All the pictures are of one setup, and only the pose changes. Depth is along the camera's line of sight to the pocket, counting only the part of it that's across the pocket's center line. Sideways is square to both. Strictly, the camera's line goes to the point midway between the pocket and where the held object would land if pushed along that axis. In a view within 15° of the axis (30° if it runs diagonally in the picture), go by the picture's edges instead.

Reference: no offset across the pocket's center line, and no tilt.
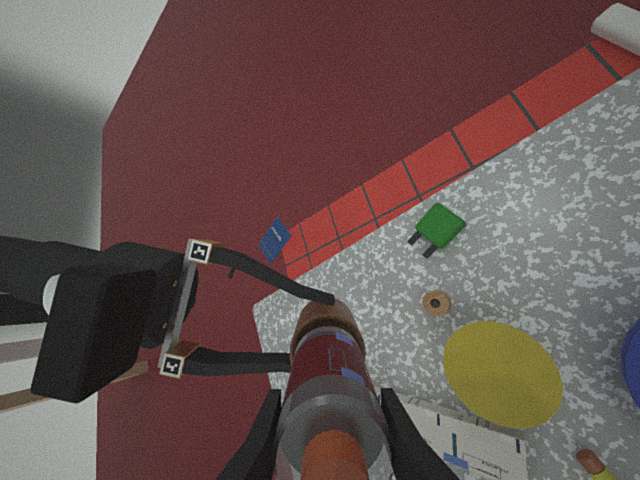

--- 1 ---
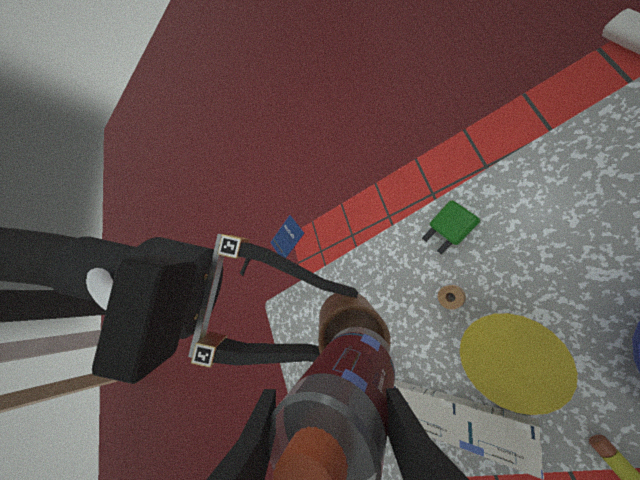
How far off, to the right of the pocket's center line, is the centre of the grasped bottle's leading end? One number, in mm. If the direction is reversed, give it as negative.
0.1

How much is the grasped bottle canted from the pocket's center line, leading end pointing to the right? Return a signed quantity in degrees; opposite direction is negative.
19

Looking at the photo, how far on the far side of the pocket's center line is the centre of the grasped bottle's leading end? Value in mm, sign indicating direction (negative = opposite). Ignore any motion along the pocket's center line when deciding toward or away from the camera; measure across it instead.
3.9
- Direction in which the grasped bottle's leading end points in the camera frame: [0.34, 0.01, 0.94]

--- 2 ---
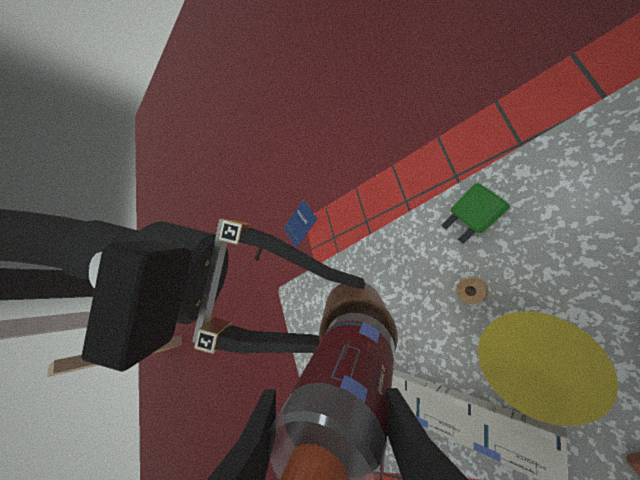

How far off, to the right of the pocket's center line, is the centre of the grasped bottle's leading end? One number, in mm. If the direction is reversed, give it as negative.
0.4

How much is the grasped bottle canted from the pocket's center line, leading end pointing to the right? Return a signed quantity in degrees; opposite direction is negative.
15

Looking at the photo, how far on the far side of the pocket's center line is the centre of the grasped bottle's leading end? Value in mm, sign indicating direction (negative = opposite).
0.6
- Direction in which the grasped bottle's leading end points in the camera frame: [0.32, -0.19, 0.93]

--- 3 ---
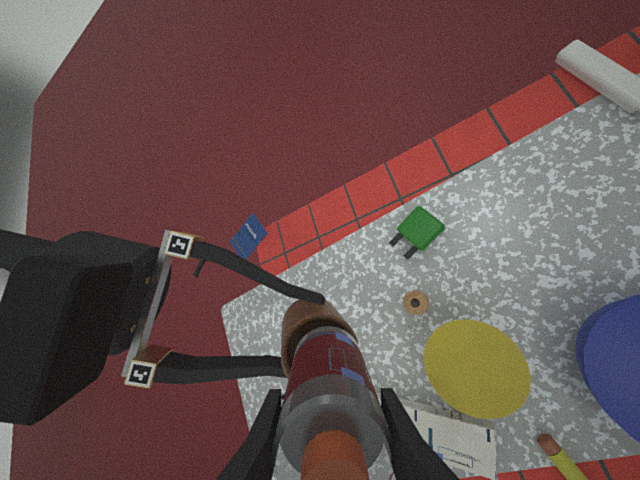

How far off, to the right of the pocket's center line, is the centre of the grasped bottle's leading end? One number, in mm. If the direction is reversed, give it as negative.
3.3

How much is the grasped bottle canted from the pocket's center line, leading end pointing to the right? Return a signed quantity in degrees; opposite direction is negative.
8

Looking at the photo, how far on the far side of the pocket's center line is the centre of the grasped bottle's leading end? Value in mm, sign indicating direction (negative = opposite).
3.5
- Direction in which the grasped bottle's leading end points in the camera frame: [0.00, 0.02, 1.00]

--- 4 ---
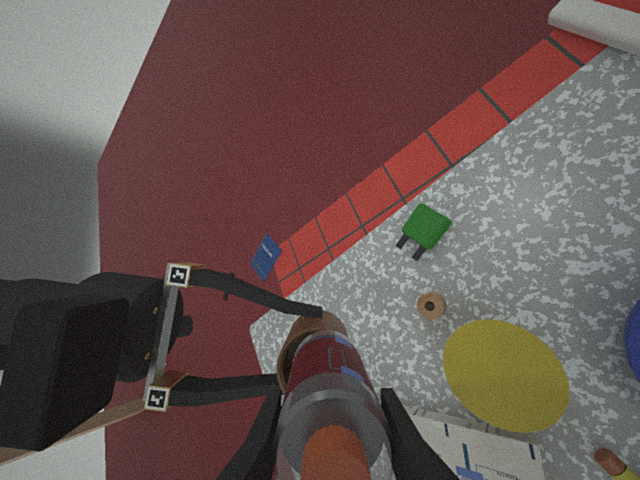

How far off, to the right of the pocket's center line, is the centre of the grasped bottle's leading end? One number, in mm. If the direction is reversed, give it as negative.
6.9

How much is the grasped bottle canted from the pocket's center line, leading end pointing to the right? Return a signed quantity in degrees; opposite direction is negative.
-1

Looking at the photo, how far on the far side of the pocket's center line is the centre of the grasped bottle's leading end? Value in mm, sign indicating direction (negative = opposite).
-4.1
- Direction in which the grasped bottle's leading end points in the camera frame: [-0.01, 0.08, 1.00]

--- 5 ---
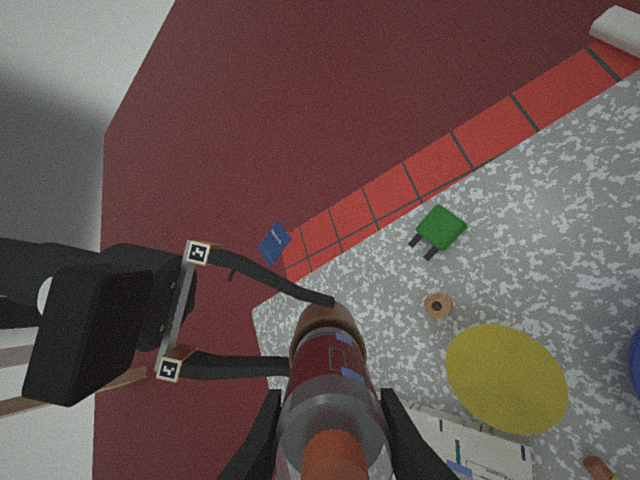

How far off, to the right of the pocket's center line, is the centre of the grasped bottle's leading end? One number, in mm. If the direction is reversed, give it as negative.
0.2

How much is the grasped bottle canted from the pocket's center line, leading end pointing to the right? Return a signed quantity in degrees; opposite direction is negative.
0

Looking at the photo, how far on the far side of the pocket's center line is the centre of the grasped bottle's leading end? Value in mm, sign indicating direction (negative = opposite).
0.1
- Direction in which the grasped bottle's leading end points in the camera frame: [0.00, 0.03, 1.00]

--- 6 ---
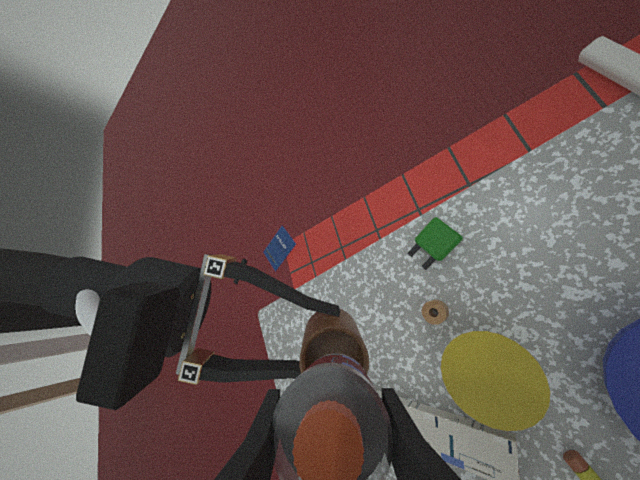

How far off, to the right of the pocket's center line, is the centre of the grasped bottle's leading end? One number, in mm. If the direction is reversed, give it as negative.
-0.6

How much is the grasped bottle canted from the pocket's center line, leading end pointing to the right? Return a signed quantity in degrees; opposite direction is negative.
3

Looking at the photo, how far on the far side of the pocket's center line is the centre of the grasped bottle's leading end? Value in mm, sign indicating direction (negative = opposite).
4.7
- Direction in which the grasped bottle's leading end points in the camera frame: [0.08, 0.36, 0.93]

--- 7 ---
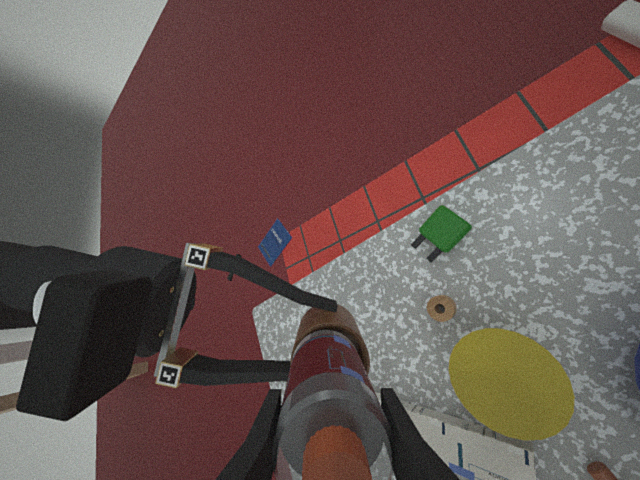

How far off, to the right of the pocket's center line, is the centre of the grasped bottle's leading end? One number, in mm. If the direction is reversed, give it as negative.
-3.0

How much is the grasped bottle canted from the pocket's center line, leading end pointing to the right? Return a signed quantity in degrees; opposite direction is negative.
-1

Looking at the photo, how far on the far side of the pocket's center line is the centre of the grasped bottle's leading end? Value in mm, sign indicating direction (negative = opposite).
-1.1
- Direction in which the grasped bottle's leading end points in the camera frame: [-0.03, 0.07, 1.00]
